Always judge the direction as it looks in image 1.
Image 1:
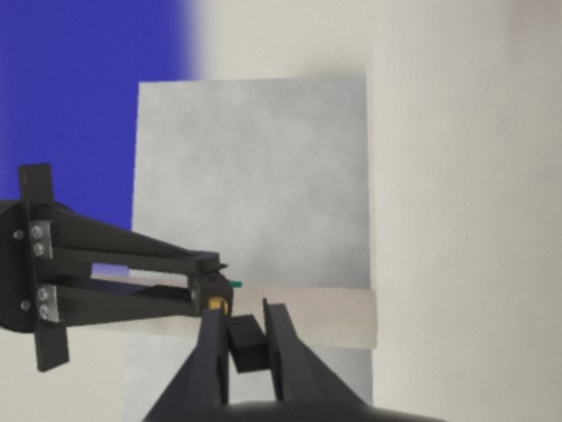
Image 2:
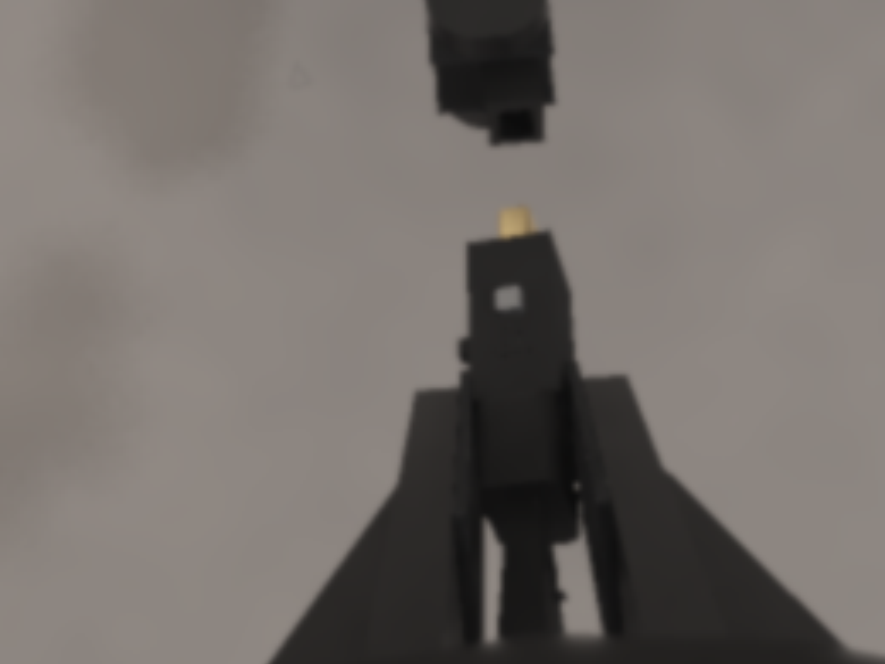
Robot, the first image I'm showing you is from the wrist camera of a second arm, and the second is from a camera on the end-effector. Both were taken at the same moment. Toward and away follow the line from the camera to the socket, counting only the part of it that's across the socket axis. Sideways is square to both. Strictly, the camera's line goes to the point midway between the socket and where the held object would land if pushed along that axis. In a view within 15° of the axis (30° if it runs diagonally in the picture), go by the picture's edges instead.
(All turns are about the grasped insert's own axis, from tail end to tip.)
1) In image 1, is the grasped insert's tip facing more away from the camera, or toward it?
toward
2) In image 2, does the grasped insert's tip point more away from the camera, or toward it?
away
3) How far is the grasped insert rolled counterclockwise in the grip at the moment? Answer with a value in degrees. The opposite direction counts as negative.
-10
